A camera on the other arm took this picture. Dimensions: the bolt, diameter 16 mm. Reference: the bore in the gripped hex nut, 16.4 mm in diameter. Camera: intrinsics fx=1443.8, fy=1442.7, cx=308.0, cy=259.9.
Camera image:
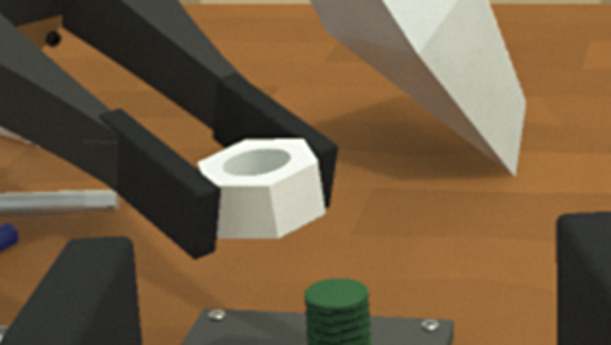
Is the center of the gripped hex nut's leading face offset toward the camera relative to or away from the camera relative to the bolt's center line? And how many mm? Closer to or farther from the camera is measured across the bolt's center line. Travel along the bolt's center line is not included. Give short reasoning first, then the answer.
Bottom at (265, 214), bolt at (336, 291)
Gap along the axis ≈ 18.0 mm
Pushed straight on, it lands at (271, 282)
Its miss has a component of 12.7 px away from the camera
Scale that way ≈ 1.81 px/mm
Offset = 12.7 / 1.81 = 7.0 mm
Answer: 7.0 mm away
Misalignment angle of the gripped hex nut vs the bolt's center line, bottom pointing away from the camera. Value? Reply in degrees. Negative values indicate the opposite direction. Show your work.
Bottom at (265, 214)
10 mm back along its center line: (259, 176)
If it were straight, that would be at (262, 175)
The difference has a component of 0.5 px toward the camera
At about 1.55 px/mm, that's 0.5 / 1.55 = 0.3 mm
Its top leans asin(0.3 / 10) = 2° that way, so its bottom points away from the camera
Answer: 2
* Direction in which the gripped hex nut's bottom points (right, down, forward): [0.14, 0.88, 0.44]
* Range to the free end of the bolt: 34.2 cm
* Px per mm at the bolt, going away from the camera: 1.8
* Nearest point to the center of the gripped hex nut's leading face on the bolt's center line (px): (332, 221)
